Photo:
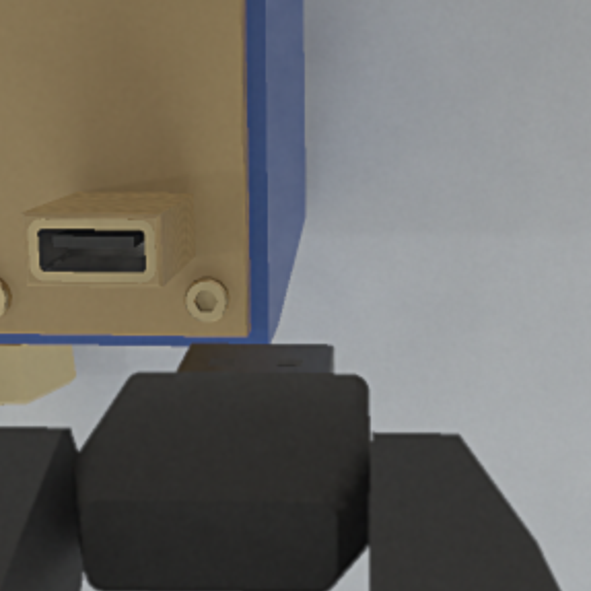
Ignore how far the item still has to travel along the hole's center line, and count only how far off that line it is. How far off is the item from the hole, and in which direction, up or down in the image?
3.8 mm down
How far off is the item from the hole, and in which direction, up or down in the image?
3.8 mm down
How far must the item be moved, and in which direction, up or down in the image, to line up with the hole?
3.8 mm up
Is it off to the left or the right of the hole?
right
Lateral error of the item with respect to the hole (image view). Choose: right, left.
Right
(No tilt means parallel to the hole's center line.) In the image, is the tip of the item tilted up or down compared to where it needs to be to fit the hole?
up
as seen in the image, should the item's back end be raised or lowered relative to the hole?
it should be raised.
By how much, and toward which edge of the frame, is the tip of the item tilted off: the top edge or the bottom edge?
2.3° toward the top edge
